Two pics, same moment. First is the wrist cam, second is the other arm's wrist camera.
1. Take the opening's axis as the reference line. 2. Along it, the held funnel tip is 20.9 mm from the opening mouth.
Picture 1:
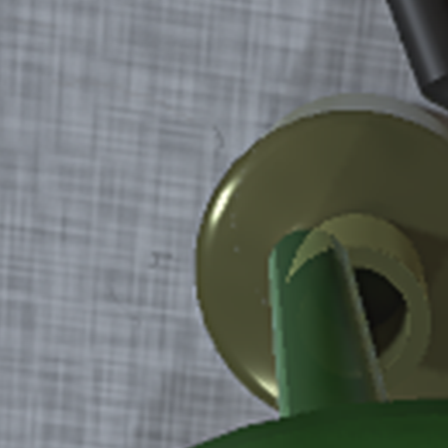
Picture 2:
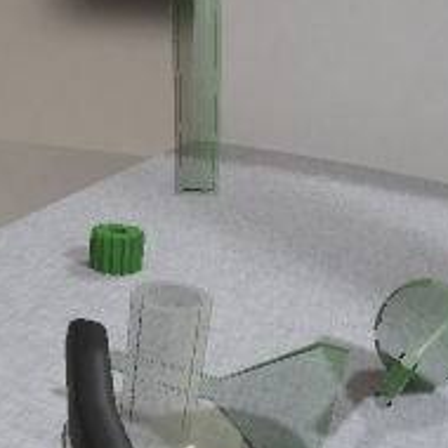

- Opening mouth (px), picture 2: (172, 295)
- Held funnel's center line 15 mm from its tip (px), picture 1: (323, 347)
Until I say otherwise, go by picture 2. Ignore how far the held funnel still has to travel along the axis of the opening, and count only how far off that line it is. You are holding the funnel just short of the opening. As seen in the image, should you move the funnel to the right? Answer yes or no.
No
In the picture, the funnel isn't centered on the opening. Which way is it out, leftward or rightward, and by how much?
Rightward, 2.4 mm
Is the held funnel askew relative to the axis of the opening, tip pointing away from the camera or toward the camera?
Toward
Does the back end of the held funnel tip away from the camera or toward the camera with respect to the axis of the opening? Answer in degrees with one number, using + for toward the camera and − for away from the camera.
-17
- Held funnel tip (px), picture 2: (196, 195)
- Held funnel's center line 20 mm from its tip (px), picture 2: (197, 71)
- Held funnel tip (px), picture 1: (309, 266)
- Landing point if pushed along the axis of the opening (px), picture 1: (318, 236)
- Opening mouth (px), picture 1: (354, 322)
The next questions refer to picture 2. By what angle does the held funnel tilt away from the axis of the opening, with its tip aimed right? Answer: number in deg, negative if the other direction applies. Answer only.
4
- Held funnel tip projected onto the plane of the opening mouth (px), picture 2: (183, 316)
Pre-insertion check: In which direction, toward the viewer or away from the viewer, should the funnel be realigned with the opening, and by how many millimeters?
Away from the viewer, 8.6 mm
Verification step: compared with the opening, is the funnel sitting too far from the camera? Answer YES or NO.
NO
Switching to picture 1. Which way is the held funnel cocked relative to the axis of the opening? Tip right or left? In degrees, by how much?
5° left
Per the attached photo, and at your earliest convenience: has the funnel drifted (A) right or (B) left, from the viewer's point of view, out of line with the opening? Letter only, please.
B
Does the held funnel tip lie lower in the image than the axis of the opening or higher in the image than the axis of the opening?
Higher
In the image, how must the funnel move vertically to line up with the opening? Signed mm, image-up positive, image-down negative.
-8.4 mm
